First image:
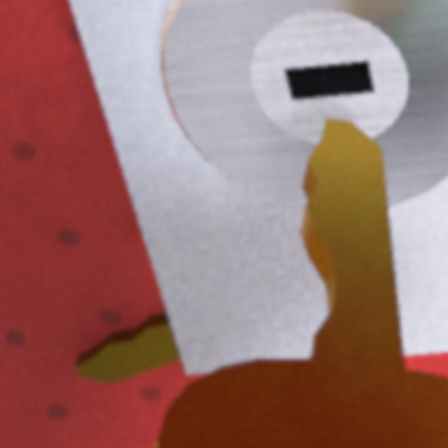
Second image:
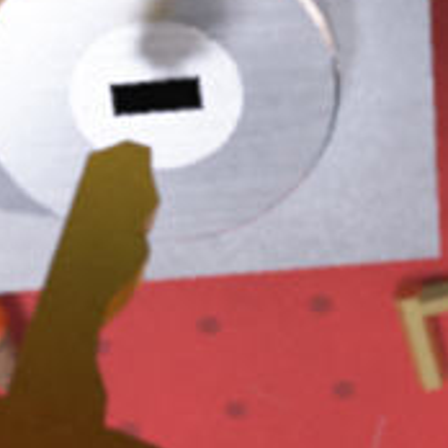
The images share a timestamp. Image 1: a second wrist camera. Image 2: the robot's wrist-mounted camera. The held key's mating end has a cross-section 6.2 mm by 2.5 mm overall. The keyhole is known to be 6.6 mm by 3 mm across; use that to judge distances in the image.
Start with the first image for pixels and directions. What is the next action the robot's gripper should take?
Tilt the held key's back end 8 degrees left, pivoting on its tip. Turn it 21 degrees counterclockwise, as seen from its back end. Move the held key 1.1 mm left. Then guide it straight in.
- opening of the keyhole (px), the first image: (329, 80)
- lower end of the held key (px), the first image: (335, 133)
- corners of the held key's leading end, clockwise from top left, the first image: (326, 117), (351, 121), (344, 149), (320, 145)
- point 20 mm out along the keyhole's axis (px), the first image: (300, 233)
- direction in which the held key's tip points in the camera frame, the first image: [-0.14, -0.59, 0.79]
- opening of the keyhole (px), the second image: (156, 96)
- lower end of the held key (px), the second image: (135, 156)
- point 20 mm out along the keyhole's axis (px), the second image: (147, 264)
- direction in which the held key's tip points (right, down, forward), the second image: [0.14, -0.59, 0.79]
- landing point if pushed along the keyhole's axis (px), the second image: (139, 97)
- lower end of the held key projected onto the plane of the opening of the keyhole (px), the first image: (345, 79)
